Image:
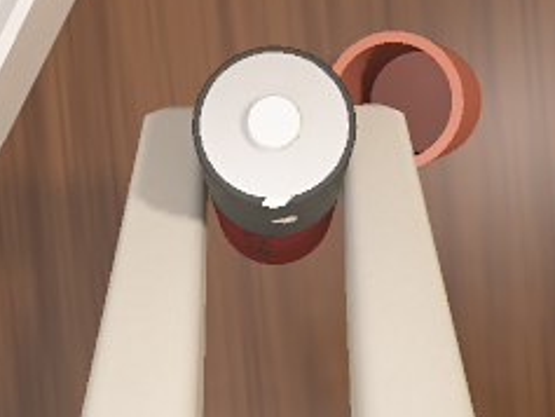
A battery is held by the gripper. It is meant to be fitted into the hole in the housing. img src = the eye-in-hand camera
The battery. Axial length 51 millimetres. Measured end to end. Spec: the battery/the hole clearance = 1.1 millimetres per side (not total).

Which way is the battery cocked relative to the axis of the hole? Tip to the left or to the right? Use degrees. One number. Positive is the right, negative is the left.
-12
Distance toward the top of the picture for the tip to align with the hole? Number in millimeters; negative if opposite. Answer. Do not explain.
13
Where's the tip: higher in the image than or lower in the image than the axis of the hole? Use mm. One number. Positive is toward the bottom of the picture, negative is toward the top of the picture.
13
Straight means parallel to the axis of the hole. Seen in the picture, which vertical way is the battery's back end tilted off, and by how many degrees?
Up, 13°
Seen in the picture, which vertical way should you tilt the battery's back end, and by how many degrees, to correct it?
Down, 13°
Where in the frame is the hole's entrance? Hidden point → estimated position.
[392, 101]
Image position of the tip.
[274, 207]
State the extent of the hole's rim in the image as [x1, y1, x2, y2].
[334, 42, 452, 160]
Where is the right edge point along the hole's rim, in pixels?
[452, 101]
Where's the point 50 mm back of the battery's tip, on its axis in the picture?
[274, 124]
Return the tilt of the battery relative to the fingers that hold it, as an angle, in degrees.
63°
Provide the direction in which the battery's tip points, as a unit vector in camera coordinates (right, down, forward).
[0.02, 0.17, 0.99]
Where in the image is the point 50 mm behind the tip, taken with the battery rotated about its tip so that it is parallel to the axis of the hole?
[148, 252]
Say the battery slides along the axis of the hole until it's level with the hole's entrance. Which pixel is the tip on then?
[312, 194]
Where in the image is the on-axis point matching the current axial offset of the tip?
[365, 101]
